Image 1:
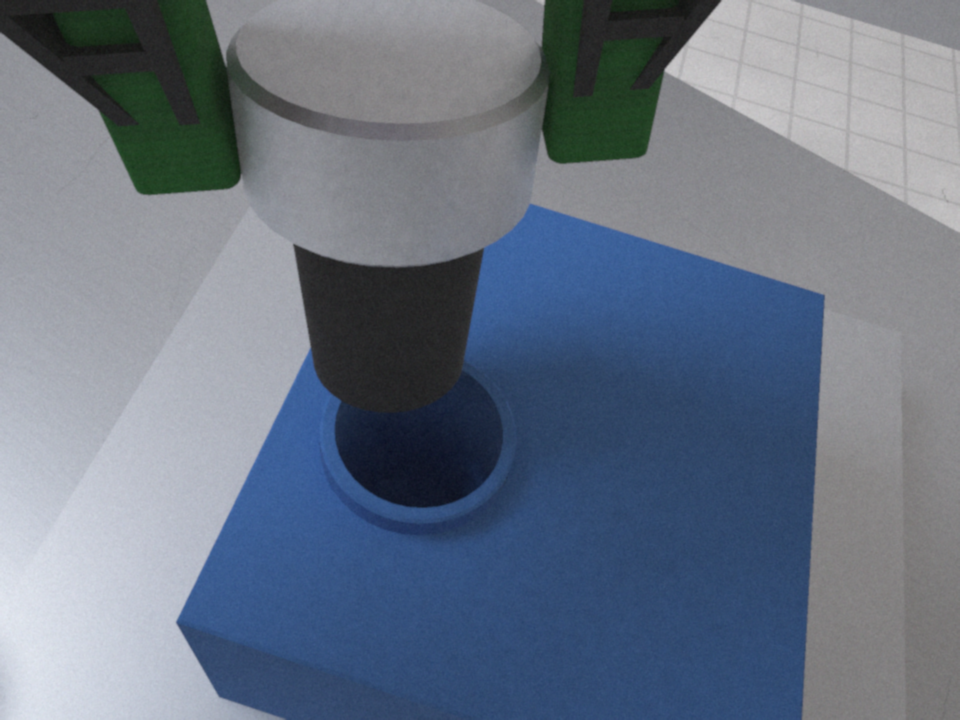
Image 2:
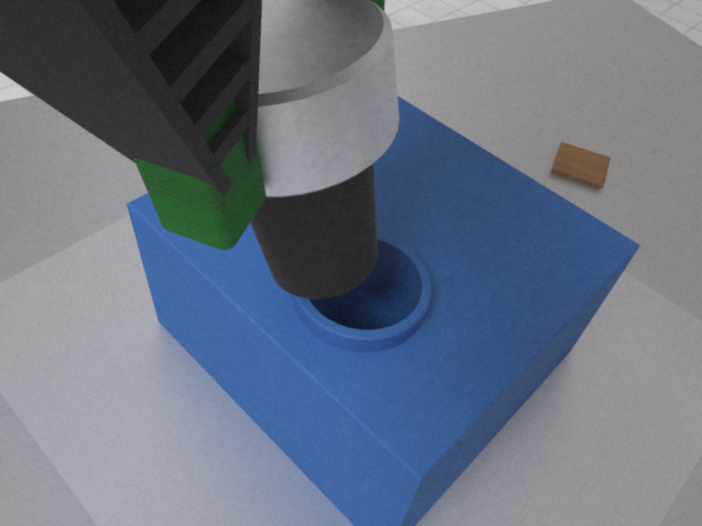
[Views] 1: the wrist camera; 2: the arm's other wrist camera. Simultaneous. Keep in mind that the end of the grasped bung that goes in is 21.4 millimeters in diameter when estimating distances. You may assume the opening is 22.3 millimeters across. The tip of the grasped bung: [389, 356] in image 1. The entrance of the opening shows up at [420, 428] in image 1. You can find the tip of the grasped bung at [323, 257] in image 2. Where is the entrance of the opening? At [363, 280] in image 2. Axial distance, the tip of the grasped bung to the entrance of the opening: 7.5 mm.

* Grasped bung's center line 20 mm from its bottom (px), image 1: [390, 229]
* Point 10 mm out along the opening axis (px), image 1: [426, 390]
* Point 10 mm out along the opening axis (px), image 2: [368, 244]
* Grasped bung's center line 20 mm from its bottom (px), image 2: [303, 166]
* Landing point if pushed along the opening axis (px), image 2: [321, 283]
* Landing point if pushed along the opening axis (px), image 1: [386, 386]
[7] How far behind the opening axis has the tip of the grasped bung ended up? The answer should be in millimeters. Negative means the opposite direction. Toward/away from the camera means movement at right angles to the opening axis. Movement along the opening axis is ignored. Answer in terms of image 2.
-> -2
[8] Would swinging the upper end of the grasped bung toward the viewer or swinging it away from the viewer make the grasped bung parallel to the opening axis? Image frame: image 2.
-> Toward
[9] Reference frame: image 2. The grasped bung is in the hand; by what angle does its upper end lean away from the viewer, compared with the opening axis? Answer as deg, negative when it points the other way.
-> 2
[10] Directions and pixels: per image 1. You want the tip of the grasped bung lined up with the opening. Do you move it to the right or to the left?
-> Right
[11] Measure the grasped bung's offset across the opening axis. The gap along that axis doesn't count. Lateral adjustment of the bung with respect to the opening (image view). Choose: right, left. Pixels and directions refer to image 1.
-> Right
